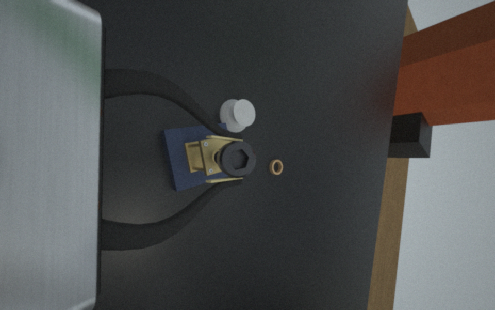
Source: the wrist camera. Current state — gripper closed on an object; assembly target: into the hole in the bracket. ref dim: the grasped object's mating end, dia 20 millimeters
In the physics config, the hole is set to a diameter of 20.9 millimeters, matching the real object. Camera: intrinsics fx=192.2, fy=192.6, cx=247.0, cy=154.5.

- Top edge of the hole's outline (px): (219, 148)
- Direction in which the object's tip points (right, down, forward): [-0.27, 0.00, 0.96]
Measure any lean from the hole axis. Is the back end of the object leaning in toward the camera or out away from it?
toward
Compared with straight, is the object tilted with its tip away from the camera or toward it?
It's tilted with its tip away from the camera.
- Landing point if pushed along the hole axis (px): (219, 157)
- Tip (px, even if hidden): (221, 157)
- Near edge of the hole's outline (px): (212, 156)
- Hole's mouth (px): (219, 156)
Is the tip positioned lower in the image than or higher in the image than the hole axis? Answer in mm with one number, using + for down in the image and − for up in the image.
1.6
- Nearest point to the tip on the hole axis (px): (220, 156)
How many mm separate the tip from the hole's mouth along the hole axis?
Can't tell exactly from this far: about 0 to 24 mm. A closer look would help.
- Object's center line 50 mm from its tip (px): (227, 158)
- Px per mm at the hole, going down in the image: 0.7
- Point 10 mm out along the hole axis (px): (222, 156)
